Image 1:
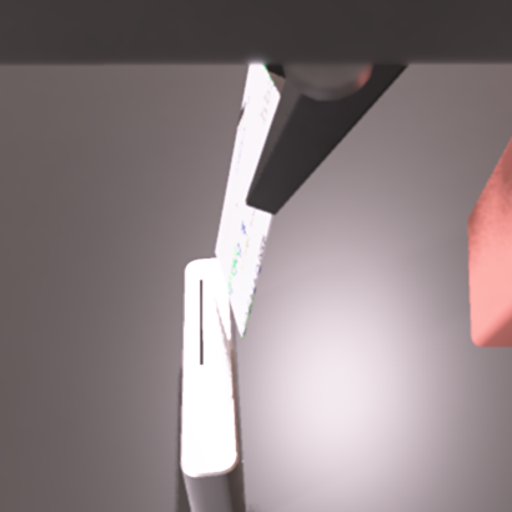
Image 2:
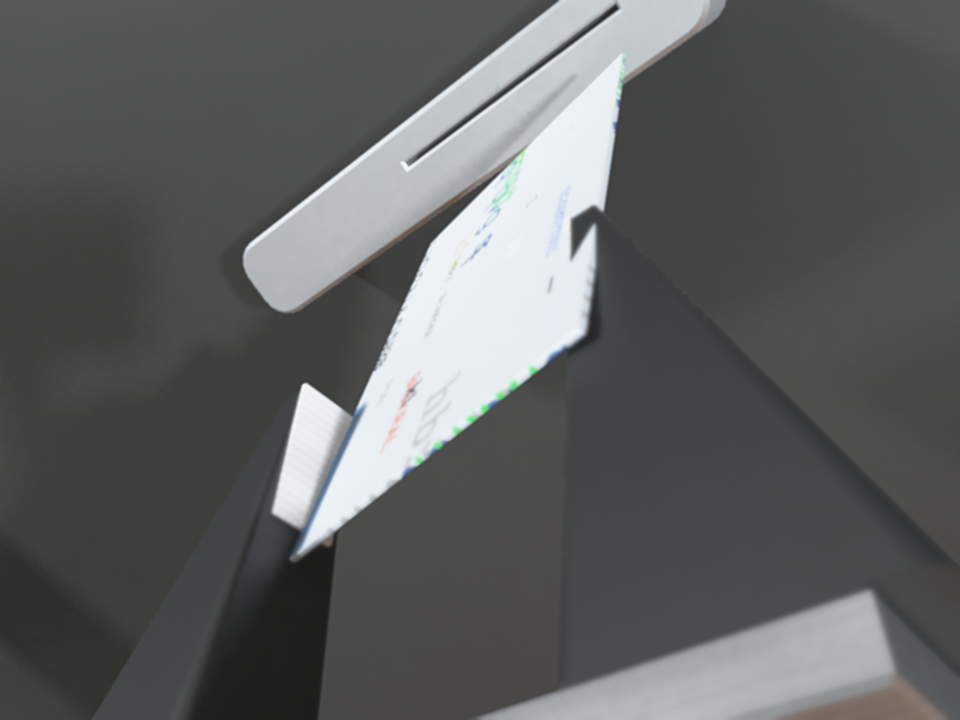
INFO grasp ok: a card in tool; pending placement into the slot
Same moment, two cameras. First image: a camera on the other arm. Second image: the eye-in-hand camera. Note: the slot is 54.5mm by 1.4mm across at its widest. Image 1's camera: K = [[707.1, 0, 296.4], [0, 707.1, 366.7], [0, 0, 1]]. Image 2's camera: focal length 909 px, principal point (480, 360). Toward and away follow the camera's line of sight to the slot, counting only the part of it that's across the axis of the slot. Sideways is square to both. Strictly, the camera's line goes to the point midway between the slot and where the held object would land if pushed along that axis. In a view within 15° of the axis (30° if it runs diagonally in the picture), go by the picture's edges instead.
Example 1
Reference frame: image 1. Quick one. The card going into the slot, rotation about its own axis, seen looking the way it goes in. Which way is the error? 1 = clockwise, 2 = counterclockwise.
2
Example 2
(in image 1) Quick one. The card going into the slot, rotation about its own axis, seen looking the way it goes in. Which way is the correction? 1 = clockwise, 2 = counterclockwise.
1
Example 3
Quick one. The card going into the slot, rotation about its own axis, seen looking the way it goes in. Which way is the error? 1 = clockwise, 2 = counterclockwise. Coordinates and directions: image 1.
2
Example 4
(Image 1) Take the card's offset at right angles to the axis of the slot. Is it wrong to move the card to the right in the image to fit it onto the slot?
Yes
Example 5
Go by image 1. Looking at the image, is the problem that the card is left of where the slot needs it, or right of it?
It's right of it.
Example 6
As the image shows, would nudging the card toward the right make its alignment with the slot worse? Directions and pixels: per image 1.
Yes
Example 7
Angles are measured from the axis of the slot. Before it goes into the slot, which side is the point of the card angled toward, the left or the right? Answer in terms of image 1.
It's angled toward the left.
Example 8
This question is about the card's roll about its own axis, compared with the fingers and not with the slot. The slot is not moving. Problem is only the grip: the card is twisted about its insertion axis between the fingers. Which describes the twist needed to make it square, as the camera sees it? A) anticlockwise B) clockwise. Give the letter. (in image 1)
B
